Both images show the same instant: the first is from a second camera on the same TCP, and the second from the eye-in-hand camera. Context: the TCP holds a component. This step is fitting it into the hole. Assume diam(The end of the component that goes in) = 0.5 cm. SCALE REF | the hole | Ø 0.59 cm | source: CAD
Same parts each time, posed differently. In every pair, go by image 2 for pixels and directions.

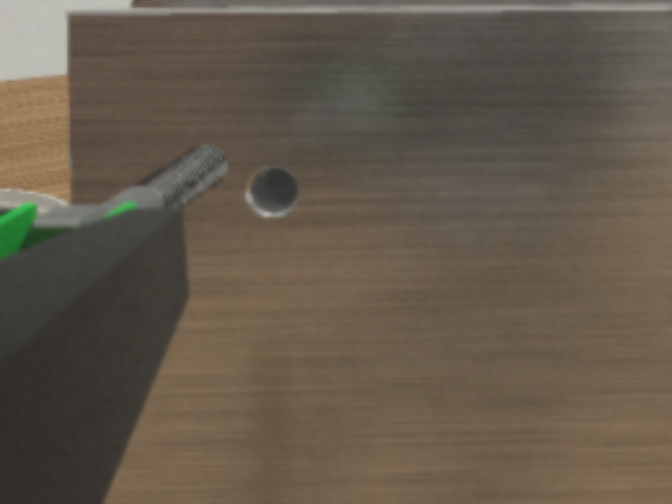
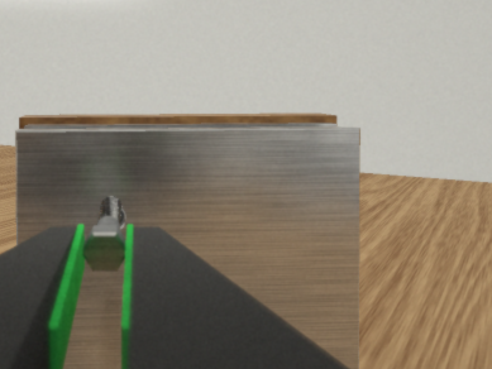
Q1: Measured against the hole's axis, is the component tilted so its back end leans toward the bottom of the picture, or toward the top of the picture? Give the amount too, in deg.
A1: down, 6.7°
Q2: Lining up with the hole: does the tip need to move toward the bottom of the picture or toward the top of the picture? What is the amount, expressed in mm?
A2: down, 7.0 mm
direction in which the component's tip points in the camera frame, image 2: [0.00, -0.14, 0.99]

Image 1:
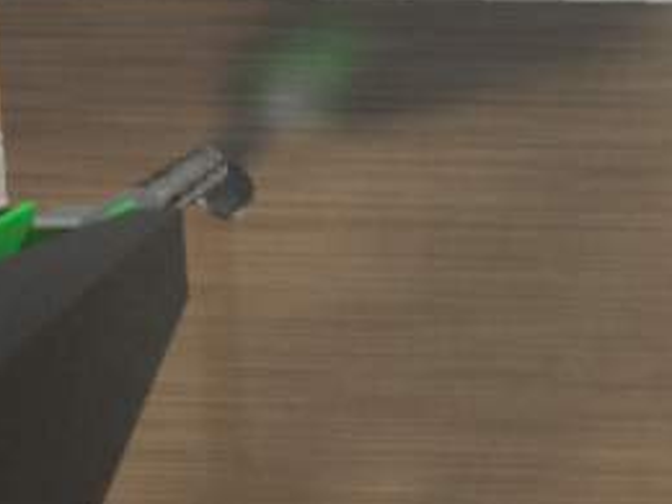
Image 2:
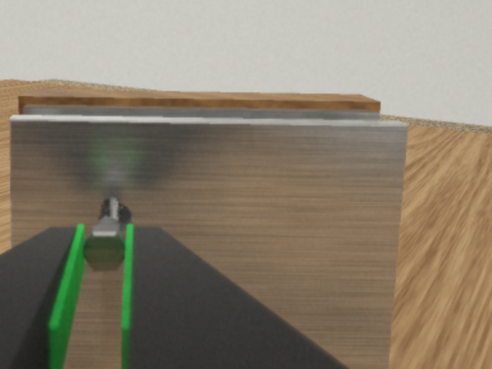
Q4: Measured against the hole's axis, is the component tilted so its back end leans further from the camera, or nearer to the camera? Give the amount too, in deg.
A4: nearer, 0.9°
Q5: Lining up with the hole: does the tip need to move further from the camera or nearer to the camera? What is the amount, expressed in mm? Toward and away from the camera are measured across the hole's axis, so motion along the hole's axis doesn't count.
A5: further, 2.6 mm
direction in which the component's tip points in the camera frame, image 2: [0.00, -0.12, 0.99]

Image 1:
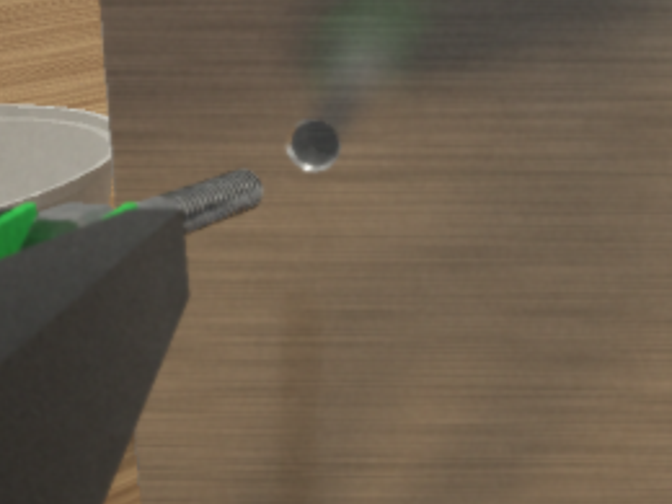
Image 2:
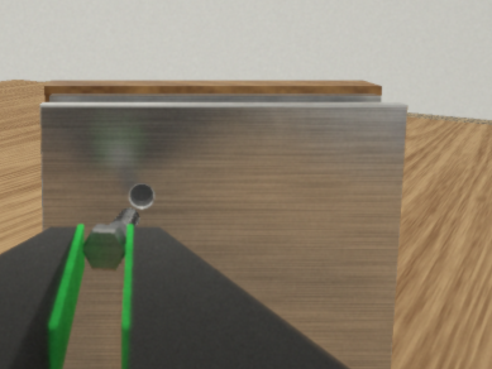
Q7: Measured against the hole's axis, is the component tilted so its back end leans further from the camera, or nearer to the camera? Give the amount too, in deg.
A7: nearer, 6.9°
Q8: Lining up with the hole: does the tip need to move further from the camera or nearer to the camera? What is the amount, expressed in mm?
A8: nearer, 1.4 mm
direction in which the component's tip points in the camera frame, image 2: [0.16, -0.02, 0.99]
